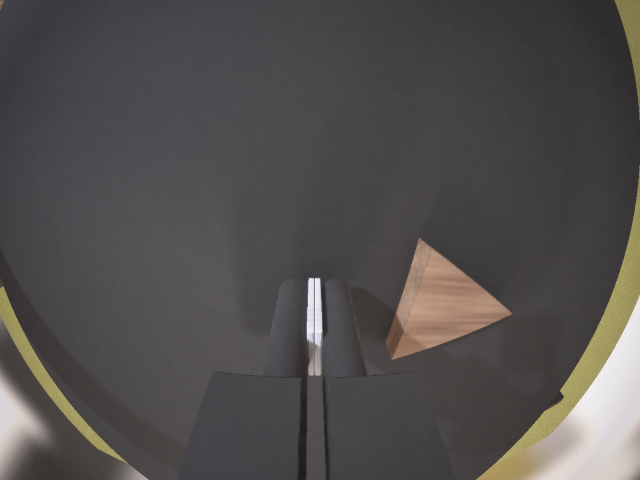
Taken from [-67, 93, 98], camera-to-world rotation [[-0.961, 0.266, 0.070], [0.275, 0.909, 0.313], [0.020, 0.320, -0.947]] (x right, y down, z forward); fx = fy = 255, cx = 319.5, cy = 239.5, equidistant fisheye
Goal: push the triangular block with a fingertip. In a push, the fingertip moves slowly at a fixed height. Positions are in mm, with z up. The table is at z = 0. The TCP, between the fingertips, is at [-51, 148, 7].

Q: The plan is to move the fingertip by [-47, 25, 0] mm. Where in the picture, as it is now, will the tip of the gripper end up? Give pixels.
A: [427, 315]

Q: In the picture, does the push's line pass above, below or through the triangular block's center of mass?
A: Below it

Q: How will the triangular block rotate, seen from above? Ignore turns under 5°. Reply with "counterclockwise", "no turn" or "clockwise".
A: counterclockwise

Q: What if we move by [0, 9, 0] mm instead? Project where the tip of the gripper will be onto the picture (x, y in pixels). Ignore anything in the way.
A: [320, 316]
